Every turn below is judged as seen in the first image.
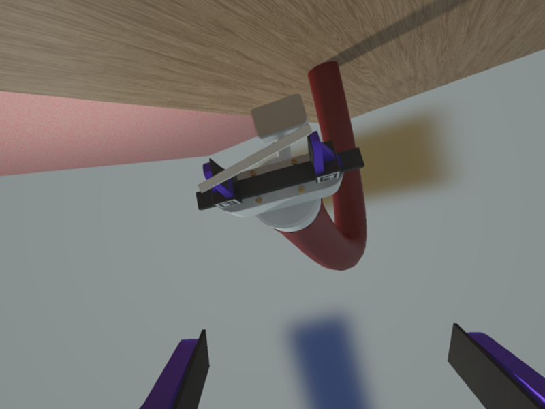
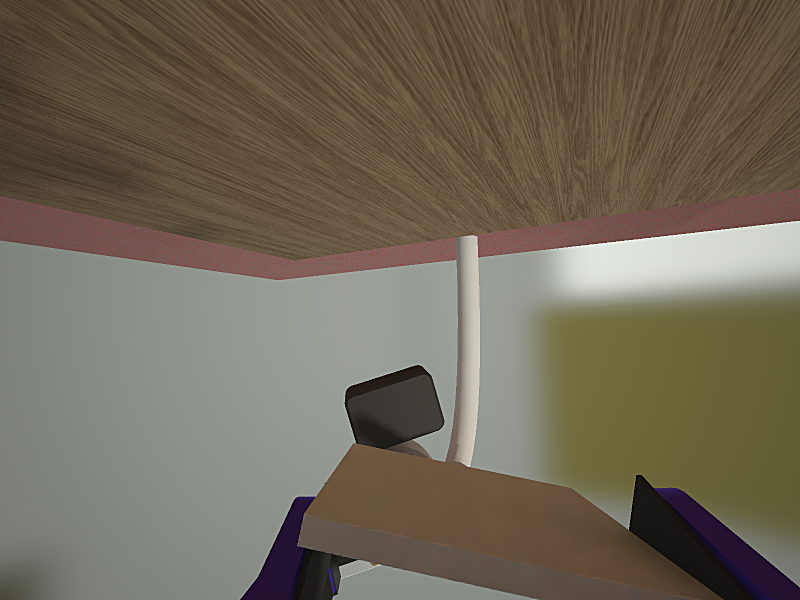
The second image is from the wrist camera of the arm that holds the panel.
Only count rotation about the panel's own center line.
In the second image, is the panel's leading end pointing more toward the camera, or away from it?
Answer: away
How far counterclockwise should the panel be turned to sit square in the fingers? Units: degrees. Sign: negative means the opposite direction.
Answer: -12
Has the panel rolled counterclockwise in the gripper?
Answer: yes
